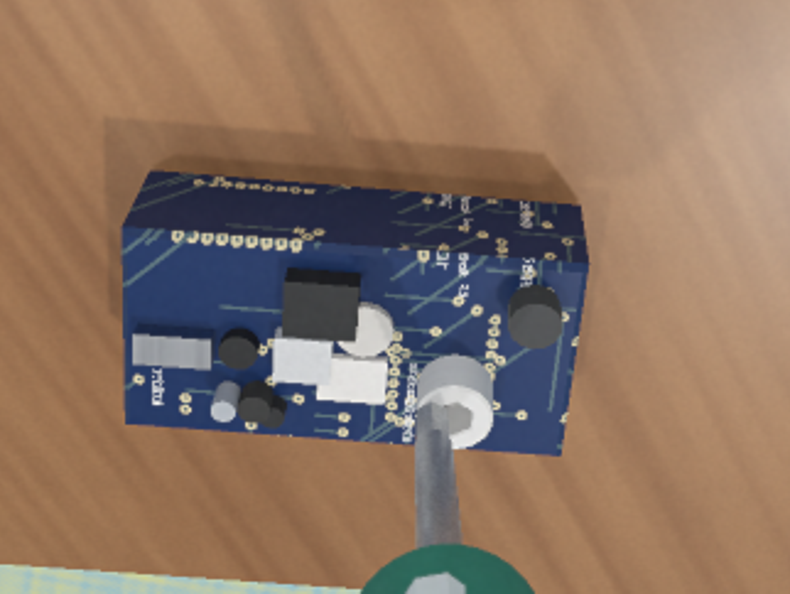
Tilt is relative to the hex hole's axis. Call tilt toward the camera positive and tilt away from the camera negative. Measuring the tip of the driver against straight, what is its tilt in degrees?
-21°

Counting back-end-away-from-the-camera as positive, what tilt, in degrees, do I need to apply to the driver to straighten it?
21 degrees

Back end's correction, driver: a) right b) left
b

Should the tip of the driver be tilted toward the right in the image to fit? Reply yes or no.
yes

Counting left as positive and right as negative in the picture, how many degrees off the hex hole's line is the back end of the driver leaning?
-3°

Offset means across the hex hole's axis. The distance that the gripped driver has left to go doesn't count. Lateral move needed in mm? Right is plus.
2.8 mm

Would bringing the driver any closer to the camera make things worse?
Yes

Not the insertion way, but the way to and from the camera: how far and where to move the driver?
0.8 mm farther from the camera

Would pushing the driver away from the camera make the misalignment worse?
No
